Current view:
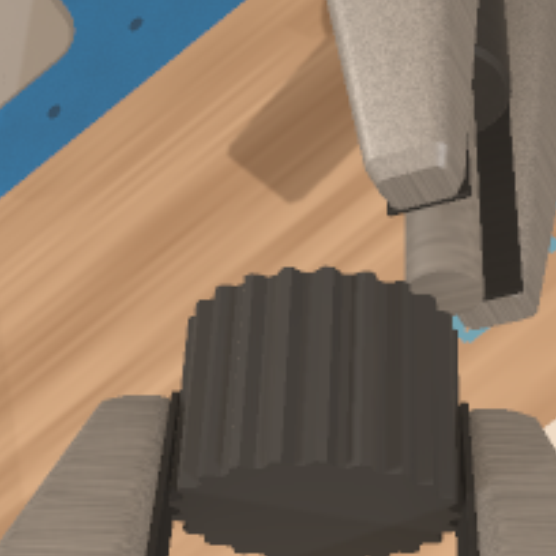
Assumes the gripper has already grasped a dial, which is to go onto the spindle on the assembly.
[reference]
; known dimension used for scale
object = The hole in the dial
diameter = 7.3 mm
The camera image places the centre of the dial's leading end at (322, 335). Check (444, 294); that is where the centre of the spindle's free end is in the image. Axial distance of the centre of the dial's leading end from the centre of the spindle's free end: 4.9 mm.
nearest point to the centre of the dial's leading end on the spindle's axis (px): (445, 341)
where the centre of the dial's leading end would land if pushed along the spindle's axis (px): (324, 288)
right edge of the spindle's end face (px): (483, 294)
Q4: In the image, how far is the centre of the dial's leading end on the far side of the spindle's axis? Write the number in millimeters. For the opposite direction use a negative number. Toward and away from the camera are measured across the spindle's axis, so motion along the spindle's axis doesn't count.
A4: -0.8
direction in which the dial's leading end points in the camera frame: [0.02, -0.84, 0.54]
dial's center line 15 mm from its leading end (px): (315, 503)
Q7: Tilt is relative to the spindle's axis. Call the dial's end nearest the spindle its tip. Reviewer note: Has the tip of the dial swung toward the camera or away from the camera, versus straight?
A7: The tip has swung 6° toward the camera.
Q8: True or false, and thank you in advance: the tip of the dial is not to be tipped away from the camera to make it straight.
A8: False
